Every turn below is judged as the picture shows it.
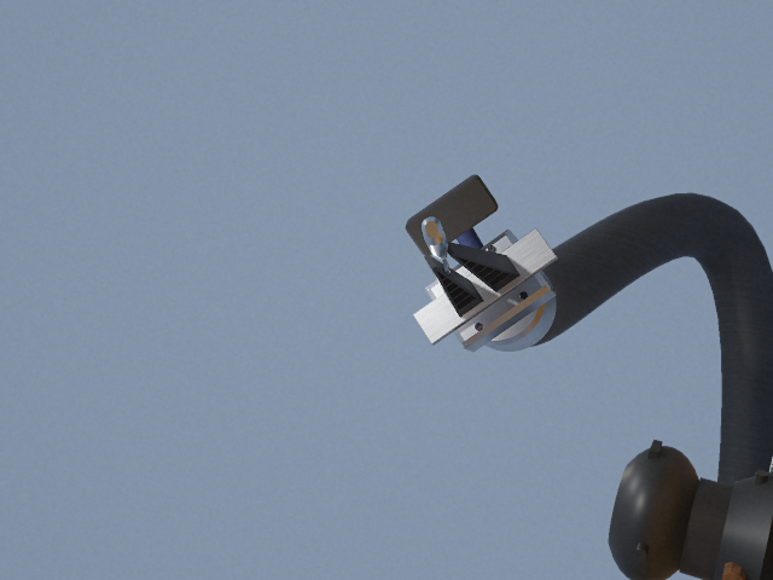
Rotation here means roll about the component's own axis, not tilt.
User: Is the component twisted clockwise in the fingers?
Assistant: yes
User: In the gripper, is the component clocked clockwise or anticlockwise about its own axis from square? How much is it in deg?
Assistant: 21° clockwise
